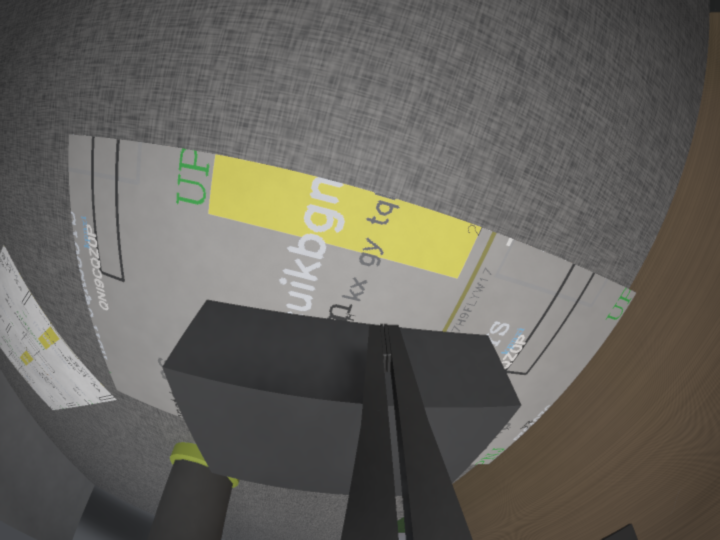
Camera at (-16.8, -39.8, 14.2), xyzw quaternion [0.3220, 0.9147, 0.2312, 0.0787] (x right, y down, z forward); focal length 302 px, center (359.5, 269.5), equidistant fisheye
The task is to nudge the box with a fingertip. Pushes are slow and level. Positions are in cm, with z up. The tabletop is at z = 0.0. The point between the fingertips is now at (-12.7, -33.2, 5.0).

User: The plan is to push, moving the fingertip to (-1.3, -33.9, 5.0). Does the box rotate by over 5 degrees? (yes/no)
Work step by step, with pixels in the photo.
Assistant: The push goes from (383, 332) to (215, 411).
In the photo, it goes mostly left.
The center of mass is at (337, 422). Projected to the push's height, it's at (335, 447).
The push's line passes above the center of mass.
Pushing left, above the center of mass, turns it counterclockwise.
Answer: yes

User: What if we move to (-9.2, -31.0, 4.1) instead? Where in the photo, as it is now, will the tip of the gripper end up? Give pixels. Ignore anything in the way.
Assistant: (350, 378)

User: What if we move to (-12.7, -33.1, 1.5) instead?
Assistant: (379, 287)

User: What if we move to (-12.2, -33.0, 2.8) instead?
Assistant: (374, 309)

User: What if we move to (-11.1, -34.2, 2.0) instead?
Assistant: (341, 295)

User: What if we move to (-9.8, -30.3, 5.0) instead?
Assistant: (369, 395)
